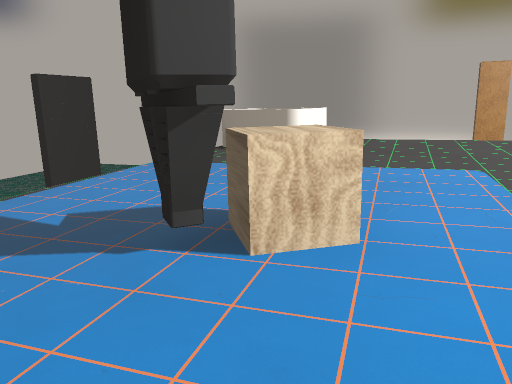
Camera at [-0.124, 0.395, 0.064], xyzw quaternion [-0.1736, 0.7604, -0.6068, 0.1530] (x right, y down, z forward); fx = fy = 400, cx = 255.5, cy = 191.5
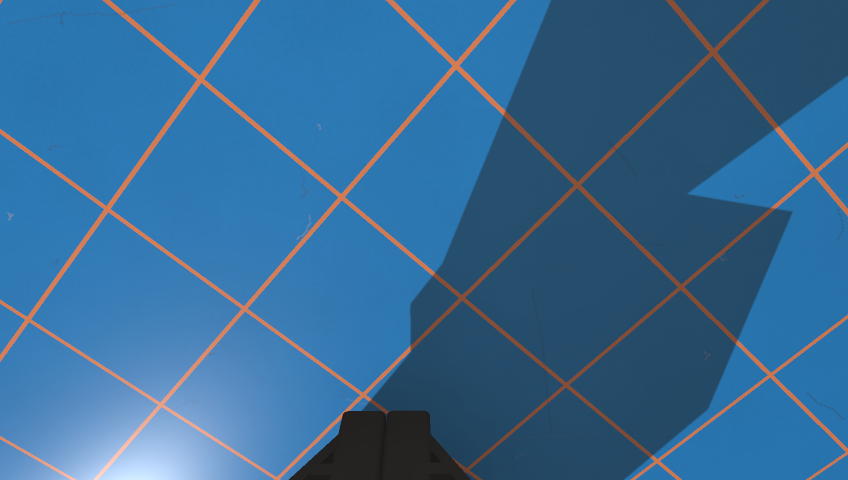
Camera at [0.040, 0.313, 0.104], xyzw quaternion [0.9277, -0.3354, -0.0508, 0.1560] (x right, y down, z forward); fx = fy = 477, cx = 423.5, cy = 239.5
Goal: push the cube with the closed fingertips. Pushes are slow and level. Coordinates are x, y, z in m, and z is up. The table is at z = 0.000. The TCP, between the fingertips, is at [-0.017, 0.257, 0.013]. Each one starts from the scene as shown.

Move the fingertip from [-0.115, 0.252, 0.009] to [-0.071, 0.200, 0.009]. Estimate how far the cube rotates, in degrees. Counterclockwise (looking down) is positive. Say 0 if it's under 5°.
61

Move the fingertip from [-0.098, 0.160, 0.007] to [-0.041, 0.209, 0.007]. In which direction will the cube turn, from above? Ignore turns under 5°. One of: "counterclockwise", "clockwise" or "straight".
counterclockwise

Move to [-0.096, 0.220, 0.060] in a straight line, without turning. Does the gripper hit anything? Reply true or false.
true
